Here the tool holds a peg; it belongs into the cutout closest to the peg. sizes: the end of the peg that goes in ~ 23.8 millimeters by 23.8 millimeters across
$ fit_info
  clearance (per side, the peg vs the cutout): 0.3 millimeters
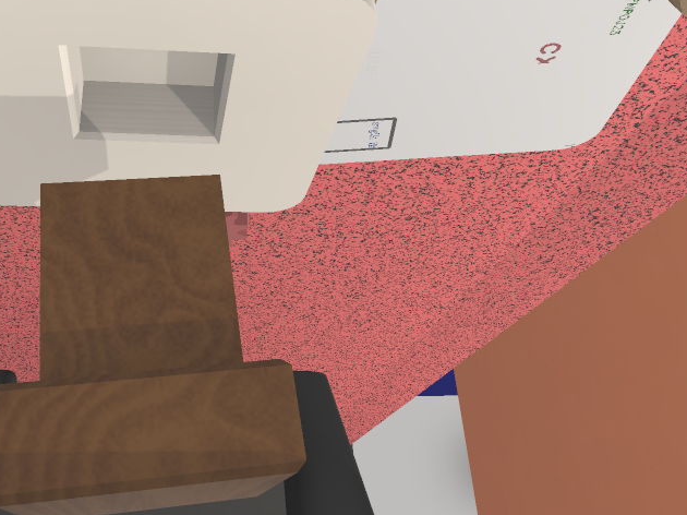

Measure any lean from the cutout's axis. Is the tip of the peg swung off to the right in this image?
No.
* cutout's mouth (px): (147, 100)

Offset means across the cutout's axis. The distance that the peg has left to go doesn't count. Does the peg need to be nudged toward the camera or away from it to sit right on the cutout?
Away from it
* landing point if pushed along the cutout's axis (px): (138, 90)

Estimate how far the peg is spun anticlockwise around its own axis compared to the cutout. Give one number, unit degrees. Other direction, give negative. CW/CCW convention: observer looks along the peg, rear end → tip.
0
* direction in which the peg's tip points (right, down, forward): [-0.12, -0.89, 0.44]

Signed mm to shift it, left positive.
-1.5 mm

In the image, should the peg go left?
No
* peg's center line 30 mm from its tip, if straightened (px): (123, 427)

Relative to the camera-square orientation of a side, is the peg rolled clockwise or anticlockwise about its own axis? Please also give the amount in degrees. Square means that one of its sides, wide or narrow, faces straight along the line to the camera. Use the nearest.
clockwise, 1 degree
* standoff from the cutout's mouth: 22.8 mm
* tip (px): (133, 217)
